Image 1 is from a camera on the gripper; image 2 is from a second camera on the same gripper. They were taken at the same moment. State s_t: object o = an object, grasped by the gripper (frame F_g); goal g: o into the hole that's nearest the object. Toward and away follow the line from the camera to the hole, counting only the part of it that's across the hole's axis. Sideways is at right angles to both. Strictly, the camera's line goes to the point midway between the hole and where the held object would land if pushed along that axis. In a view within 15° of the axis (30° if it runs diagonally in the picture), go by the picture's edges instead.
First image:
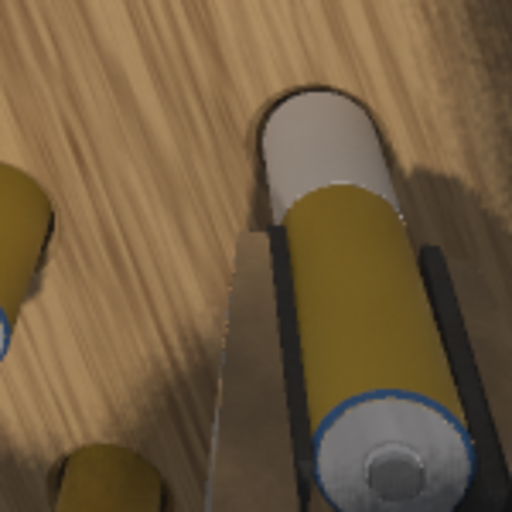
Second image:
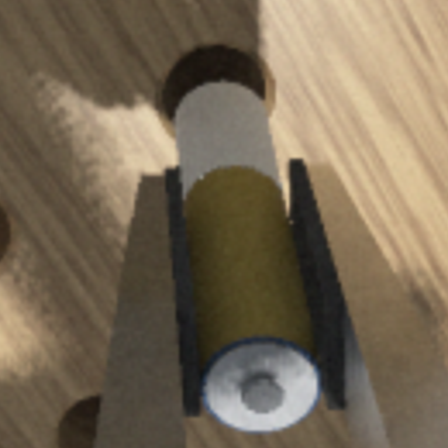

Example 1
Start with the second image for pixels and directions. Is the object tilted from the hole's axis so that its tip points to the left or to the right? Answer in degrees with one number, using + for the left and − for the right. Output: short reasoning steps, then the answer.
Tip at (220, 120)
30 mm back along its center line: (245, 285)
If it were straight, that would be at (278, 264)
The difference has a component of 39.0 px to the left
At about 10.7 px/mm, that's 39.0 / 10.7 = 3.6 mm
Its rear end leans asin(3.6 / 30) = 7° that way, so its tip points to the right
=> -7
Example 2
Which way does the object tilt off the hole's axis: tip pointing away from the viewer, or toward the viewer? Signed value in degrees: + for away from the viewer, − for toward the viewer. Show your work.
Tip at (220, 120)
30 mm back along its center line: (245, 285)
If it were straight, that would be at (278, 264)
The difference has a component of 9.8 px away from the viewer
At about 9.08 px/mm, that's 9.8 / 9.08 = 1.1 mm
Its rear end leans asin(1.1 / 30) = 2° that way, so its tip points toward the viewer
=> -2
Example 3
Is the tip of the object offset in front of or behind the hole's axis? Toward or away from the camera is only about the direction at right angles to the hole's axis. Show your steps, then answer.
The second image: tip at (220, 120), hole at (215, 97)
The first image: tip at (319, 141), hole at (318, 150)
Let g be the gap along the axis, d the offset away from the second image's camera, and s the offset to the right in the second image
s ≈ -0.5 mm
In the second image it looks 2.6 mm out along the axis: 0.46 g + 0.89 d = 2.6
In the first image it looks -0.8 mm out along the axis: 0.51 g - 0.85 d + 0.16 s = -0.8
Solving: g = 1.9 mm, d = 2.0 mm
=> Behind
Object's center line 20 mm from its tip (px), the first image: (346, 259)
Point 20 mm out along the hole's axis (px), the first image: (315, 277)
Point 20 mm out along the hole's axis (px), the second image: (251, 182)
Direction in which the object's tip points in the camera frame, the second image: [0.04, -0.42, 0.91]
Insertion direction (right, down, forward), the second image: [-0.06, -0.35, 0.94]
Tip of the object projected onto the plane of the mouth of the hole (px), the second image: (217, 113)
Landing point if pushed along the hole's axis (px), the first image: (319, 131)
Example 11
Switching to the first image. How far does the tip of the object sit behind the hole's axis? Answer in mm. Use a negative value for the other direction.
-2.0
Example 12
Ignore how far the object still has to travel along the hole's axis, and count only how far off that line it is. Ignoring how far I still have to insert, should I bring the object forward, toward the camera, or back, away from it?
I should bring it back.
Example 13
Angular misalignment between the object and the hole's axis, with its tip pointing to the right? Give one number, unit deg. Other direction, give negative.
-6
